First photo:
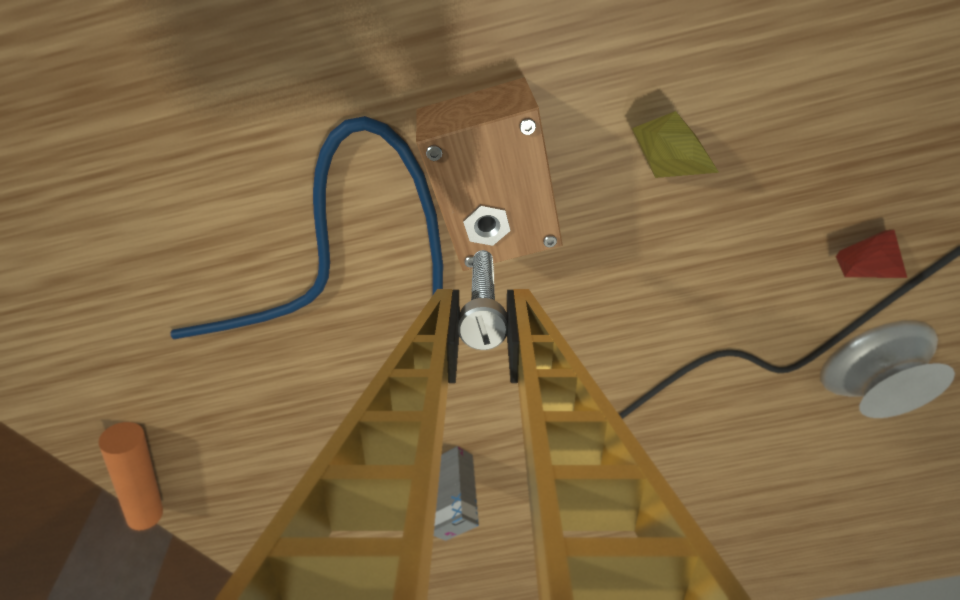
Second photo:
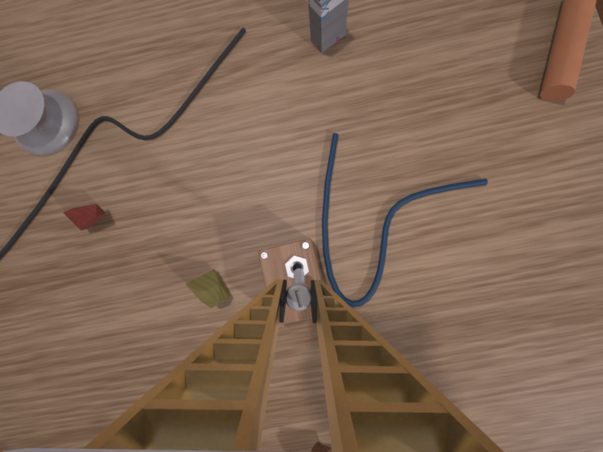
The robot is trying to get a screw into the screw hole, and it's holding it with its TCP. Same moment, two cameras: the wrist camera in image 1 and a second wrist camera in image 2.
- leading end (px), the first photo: (483, 259)
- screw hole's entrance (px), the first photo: (487, 226)
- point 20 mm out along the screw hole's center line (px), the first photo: (491, 253)
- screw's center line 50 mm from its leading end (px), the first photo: (483, 325)
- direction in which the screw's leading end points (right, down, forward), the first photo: [0.00, -0.49, 0.87]
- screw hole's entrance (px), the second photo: (296, 267)
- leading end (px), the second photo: (298, 273)
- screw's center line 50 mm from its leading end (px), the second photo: (298, 297)
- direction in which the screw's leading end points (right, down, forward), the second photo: [0.00, -0.11, 0.99]
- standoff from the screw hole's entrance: 27.5 mm
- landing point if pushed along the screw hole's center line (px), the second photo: (301, 271)
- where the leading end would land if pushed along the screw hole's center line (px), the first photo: (477, 220)

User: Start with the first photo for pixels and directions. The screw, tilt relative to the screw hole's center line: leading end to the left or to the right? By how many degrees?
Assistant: right, 3°

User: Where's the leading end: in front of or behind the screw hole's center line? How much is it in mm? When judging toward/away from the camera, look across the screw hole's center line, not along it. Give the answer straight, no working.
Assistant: in front, 3.7 mm

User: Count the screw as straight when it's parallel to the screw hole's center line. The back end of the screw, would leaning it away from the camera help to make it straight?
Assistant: Yes

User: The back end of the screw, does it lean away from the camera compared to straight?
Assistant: No

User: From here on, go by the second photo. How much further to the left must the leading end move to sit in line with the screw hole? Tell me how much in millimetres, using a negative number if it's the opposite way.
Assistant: 4.3

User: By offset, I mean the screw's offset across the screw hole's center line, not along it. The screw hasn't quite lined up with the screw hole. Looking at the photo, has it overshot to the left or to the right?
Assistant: It has overshot to the right.
